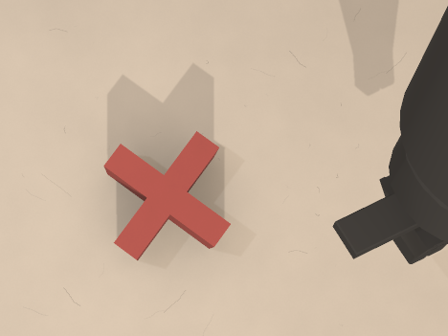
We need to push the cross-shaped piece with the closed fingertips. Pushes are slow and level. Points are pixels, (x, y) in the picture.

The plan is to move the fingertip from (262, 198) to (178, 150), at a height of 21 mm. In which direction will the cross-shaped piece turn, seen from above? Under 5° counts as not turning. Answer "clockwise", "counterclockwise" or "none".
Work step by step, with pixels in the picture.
In the picture, it goes mostly left.
The center of mass is at (166, 198).
The push's line passes above the center of mass.
Pushing left, above the center of mass, turns it counterclockwise.
Answer: counterclockwise
